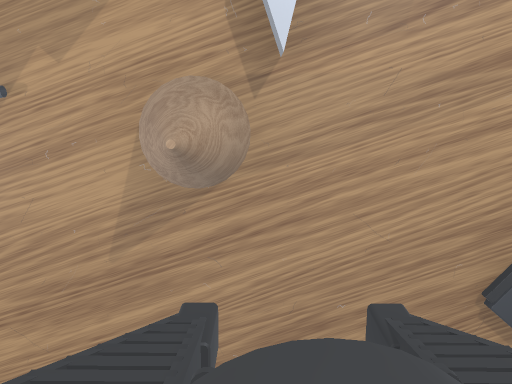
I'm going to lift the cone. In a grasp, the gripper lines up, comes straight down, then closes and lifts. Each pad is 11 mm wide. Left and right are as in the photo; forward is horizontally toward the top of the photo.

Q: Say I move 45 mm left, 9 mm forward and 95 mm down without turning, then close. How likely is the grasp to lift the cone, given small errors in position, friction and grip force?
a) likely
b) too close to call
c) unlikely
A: c
